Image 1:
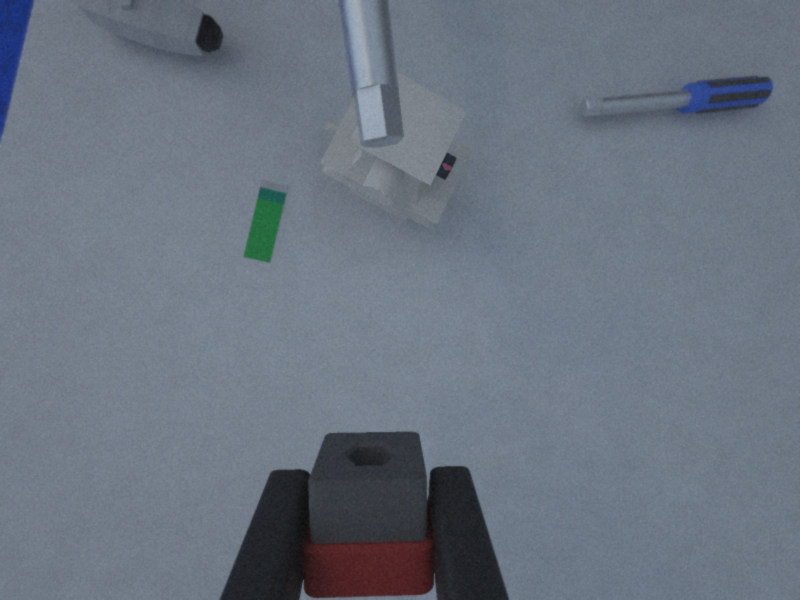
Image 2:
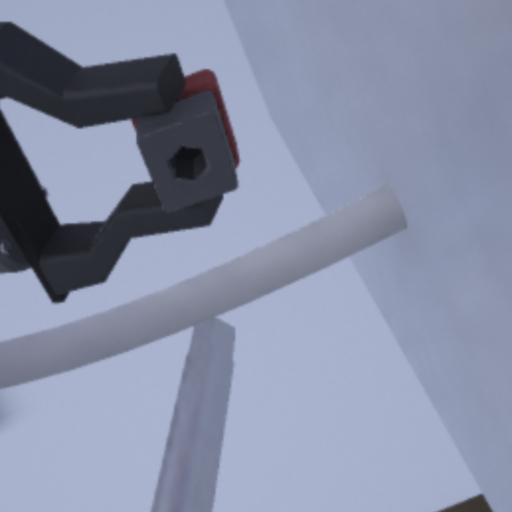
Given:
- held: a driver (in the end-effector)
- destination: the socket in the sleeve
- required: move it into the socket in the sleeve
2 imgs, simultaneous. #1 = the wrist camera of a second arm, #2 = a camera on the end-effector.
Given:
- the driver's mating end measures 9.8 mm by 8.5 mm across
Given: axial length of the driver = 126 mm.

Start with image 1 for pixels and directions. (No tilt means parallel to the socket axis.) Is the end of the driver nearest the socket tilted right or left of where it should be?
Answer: right
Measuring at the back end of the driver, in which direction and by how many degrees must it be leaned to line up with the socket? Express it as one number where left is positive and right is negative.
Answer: -8°
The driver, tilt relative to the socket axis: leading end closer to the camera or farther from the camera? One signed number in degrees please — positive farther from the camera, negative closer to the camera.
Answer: 8
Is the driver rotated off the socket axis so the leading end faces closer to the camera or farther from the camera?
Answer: farther
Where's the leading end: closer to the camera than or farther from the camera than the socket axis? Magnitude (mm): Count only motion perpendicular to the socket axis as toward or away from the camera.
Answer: 2 mm farther
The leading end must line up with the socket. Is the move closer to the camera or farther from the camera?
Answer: closer
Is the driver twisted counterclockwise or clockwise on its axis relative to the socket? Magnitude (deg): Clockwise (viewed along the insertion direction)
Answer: 19° clockwise
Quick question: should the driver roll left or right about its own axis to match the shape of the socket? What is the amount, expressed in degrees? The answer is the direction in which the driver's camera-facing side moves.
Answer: 19° right
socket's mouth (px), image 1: (370, 453)
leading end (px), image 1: (382, 143)
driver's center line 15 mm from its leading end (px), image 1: (371, 65)
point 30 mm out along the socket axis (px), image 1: (368, 320)
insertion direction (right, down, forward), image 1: [0.00, 1.00, 0.09]
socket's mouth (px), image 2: (188, 165)
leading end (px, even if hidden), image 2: (214, 334)
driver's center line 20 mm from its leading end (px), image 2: (203, 395)
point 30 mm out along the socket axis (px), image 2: (193, 226)
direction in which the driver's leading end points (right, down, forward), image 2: [0.16, -0.67, 0.73]
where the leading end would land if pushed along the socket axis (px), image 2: (199, 173)
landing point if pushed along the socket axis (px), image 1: (384, 448)
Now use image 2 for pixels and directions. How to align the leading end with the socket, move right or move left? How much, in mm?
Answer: 3 mm left
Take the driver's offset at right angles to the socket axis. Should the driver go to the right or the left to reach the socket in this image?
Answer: The left
